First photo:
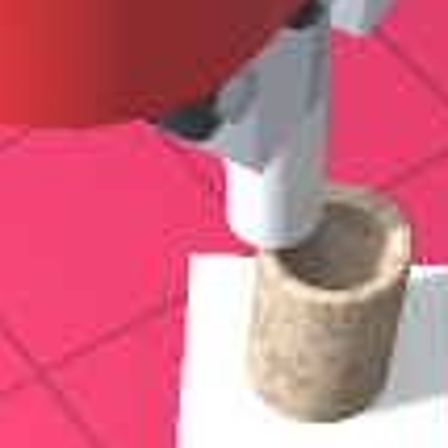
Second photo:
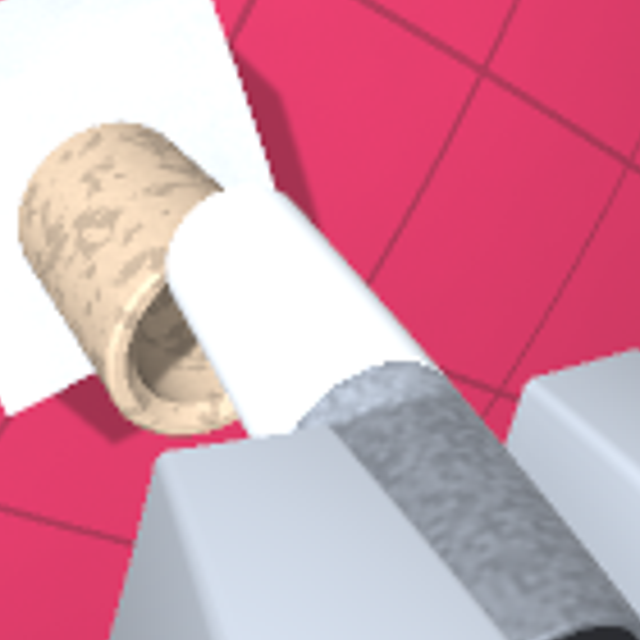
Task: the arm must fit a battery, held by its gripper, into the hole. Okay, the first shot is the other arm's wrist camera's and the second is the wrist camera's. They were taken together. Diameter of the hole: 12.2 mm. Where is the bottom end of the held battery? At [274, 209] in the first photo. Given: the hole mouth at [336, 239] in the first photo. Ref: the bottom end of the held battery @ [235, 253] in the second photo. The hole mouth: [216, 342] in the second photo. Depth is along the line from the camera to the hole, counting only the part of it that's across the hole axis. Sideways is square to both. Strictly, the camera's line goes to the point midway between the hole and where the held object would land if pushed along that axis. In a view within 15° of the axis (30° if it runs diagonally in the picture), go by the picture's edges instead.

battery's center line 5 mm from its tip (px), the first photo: [274, 184]
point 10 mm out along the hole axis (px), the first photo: [345, 180]
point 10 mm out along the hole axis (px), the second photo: [277, 415]
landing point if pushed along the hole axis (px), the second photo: [231, 248]
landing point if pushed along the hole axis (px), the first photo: [274, 214]
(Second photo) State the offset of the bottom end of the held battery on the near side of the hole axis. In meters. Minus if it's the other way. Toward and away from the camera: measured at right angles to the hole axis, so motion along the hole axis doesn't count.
0.0056
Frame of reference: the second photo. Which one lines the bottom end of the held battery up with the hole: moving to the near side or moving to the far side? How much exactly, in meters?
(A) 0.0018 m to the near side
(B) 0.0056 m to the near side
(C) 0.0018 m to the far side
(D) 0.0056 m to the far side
D
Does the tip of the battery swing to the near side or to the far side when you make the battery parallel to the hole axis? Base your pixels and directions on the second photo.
near side
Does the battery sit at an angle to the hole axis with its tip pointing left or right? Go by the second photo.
right
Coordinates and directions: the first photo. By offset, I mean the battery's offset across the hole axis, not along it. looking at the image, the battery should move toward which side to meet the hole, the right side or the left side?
the right side
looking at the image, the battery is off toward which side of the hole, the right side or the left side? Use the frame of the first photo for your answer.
the left side
